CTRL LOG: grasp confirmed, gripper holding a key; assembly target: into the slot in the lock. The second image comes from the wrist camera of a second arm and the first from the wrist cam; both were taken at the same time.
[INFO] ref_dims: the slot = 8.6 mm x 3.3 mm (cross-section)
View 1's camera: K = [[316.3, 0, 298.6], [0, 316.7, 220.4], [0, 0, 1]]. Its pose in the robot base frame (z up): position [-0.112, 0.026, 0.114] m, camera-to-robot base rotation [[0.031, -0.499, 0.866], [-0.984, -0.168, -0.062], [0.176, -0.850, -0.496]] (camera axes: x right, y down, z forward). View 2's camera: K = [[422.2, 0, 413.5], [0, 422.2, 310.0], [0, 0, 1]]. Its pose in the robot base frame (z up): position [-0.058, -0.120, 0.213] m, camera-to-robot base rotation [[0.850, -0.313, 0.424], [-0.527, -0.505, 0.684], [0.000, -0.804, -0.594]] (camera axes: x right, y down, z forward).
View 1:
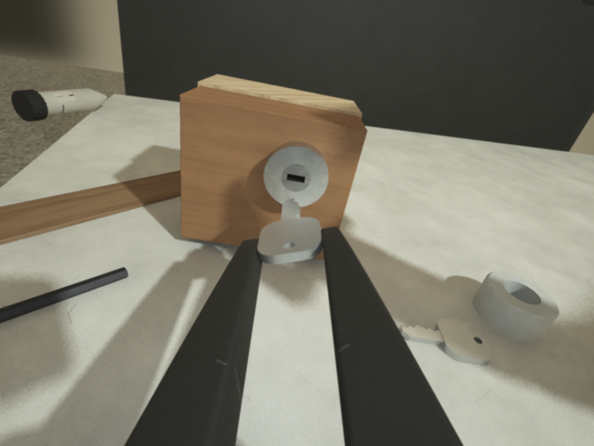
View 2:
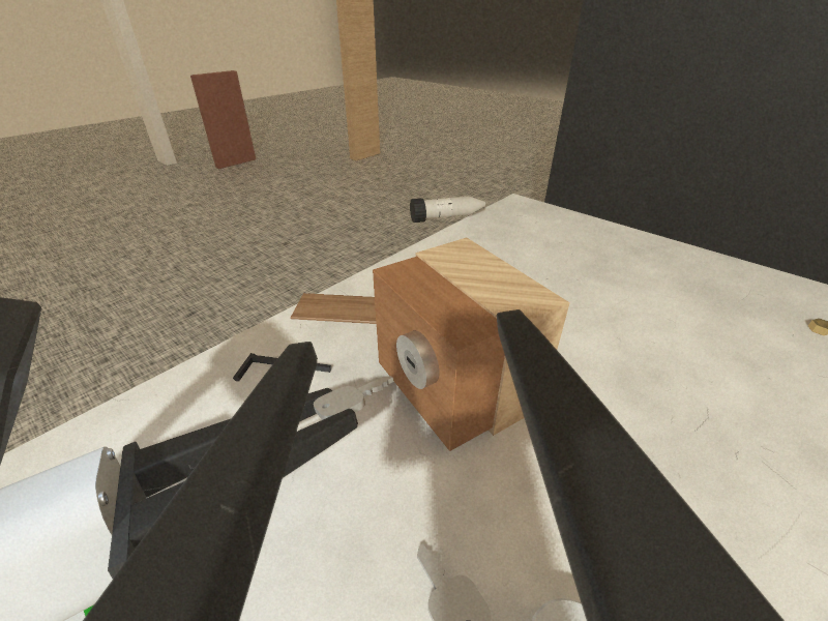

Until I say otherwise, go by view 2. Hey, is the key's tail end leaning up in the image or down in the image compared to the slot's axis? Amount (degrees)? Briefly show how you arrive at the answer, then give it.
Leading end at [392, 378]
30 mm back along its center line: [341, 402]
If it were straight, that would be at [340, 401]
The difference has a component of 1.3 px down in the image
At about 2.0 px/mm, that's 1.3 / 2.0 = 0.6 mm
Its tail end leans asin(0.6 / 30) = 1° that way, so its leading end points up in the image
Final answer: 1 degree down

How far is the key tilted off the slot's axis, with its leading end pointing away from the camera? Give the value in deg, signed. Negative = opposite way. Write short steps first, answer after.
If it were straight, the key would be seen about 71° from end-on
It's seen about 70° from end-on
Its tail end leans 71 - 70 = 1° towards the camera, so its leading end points away from the camera
Final answer: 1

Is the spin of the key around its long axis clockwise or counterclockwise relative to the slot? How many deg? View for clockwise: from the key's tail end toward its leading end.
20 degrees counterclockwise

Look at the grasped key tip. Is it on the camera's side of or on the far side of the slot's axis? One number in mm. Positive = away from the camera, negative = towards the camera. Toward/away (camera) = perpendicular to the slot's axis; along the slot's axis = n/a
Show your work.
View 2: leading end at [392, 378], slot at [410, 362]
View 1: leading end at [292, 201], slot at [295, 178]
Let g be the gap along the axis, d the offset away from view 2's camera, and s the offset downward in view 2
s ≈ 4.1 mm
In view 2 it looks 12.6 mm out along the axis: 0.93 g + 0.38 d = 12.6
In view 1 it looks -0.7 mm across the axis (right is positive): -0.72 d + 0.7 s = -0.7
Solving: g = 11.5 mm, d = 5.0 mm
Final answer: 5.0
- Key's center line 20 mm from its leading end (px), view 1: [291, 223]
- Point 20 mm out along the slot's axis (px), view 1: [294, 196]
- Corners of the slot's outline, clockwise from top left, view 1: [287, 173], [305, 176], [304, 183], [286, 179]
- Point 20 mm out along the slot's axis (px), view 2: [377, 376]
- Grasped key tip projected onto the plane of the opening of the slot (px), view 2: [410, 370]
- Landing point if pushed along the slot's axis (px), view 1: [293, 190]
